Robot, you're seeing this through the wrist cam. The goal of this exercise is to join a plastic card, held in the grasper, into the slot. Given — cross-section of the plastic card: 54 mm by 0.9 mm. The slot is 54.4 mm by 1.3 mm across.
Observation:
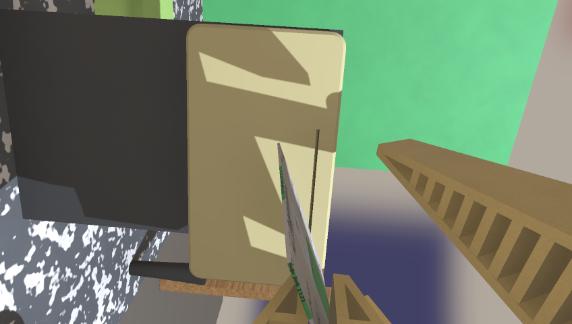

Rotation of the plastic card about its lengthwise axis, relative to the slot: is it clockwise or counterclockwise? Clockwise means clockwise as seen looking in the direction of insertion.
Counterclockwise

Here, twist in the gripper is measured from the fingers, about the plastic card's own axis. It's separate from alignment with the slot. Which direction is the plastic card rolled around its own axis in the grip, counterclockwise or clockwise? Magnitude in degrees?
21° counterclockwise

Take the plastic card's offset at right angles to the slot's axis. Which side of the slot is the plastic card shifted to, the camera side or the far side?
The far side, 2 mm.

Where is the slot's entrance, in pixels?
(312,191)

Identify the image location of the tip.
(299,203)

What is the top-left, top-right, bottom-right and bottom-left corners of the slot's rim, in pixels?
(316,131), (319,132), (309,246), (306,246)

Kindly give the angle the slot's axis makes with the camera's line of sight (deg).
21

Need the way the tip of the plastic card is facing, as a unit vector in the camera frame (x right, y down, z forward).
[-0.04, -0.32, 0.95]

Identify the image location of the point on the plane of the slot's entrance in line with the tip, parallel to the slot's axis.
(300,194)
